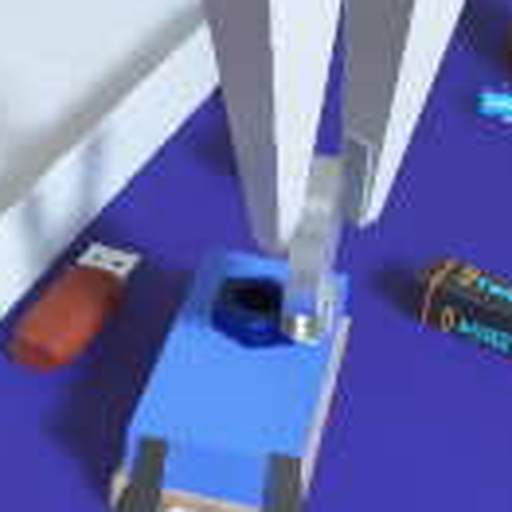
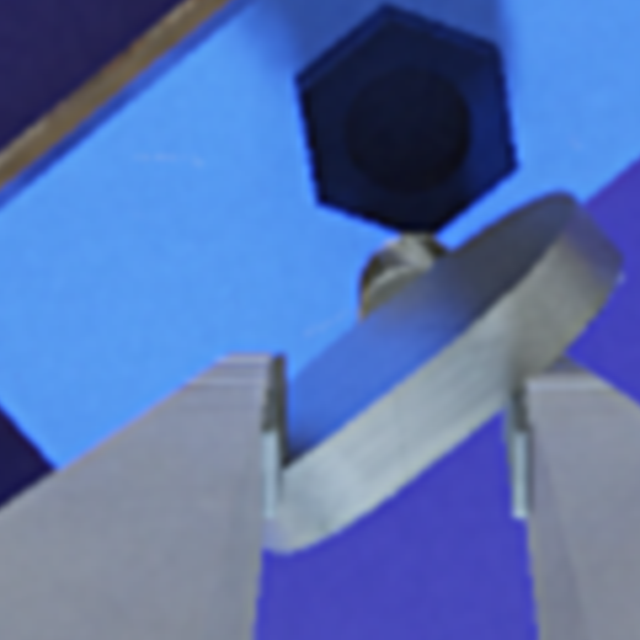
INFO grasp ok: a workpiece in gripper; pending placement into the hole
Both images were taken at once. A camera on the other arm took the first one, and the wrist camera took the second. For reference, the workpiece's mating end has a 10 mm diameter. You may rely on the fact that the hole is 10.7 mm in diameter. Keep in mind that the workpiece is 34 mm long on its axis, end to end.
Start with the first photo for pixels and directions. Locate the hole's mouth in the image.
[260, 298]

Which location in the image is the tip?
[306, 328]

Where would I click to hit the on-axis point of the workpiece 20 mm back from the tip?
[316, 244]

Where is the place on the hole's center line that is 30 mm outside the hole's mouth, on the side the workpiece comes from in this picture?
[278, 167]

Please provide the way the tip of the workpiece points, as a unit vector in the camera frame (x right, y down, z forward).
[0.00, 0.74, 0.68]

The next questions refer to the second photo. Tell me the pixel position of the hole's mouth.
[408, 130]

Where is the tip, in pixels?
[415, 288]

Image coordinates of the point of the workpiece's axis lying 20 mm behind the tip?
[417, 360]

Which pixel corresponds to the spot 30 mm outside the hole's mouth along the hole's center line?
[439, 213]

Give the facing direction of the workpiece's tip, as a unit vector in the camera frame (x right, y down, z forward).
[0.00, -0.19, 0.98]

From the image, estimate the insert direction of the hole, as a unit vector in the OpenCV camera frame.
[-0.07, -0.17, 0.98]

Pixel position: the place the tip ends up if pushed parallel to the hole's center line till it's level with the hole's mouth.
[415, 287]

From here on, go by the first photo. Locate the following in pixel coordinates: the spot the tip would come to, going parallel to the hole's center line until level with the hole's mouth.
[305, 330]

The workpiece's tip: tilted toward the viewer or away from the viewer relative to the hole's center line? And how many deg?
3° away

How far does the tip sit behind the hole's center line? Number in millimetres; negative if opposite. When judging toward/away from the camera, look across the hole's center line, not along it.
-9.0

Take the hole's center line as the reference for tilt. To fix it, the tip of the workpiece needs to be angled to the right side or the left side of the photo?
It needs to be angled to the left side.

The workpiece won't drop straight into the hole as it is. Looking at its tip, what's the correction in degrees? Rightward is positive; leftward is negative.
-2°
